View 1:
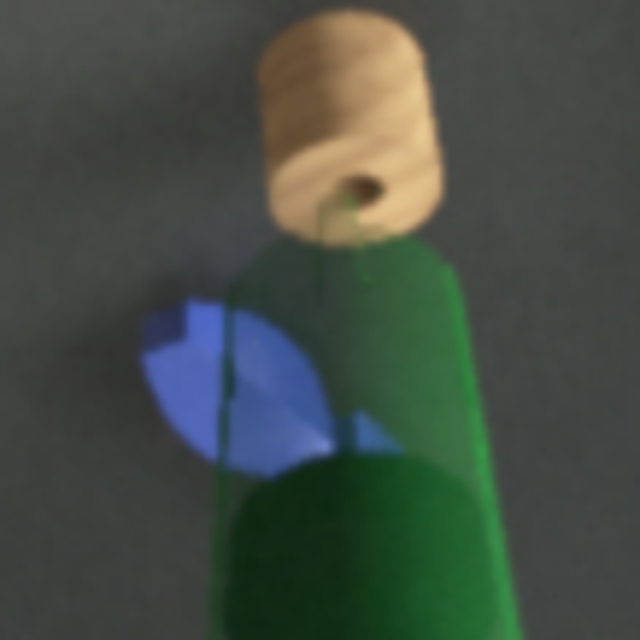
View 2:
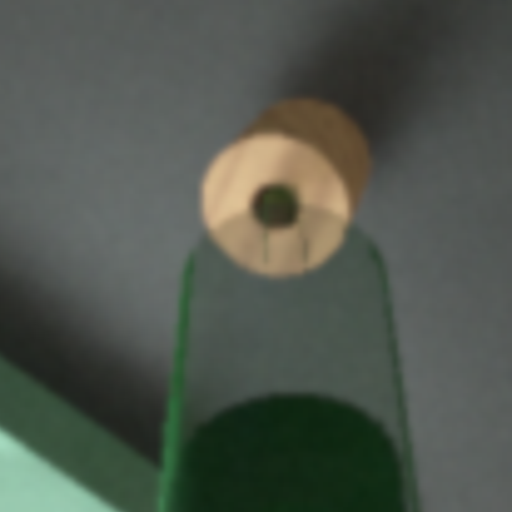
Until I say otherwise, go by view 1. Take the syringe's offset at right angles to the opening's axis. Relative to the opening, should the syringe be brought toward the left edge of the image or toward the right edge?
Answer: It should be brought toward the right edge.

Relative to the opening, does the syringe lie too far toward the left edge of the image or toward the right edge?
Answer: It lies too far toward the left edge.

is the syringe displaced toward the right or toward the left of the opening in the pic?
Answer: toward the left

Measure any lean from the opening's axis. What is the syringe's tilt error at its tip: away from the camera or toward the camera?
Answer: The tip is off by 19° away from the camera.

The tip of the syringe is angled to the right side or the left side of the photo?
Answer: It is angled to the right side.

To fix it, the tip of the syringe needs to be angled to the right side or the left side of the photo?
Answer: It needs to be angled to the left side.

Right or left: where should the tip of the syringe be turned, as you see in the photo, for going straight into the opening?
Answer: left
